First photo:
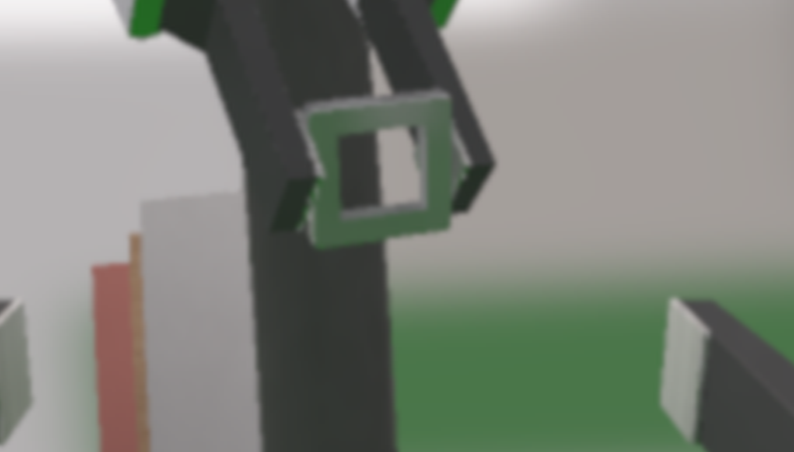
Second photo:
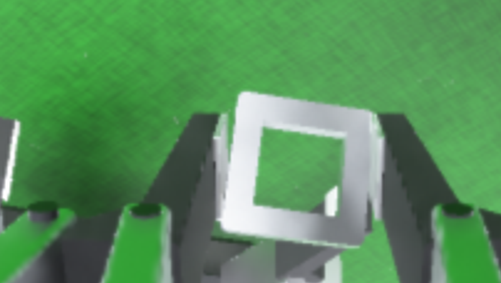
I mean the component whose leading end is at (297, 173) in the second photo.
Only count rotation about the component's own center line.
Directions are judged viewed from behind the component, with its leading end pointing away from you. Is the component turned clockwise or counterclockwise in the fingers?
Clockwise
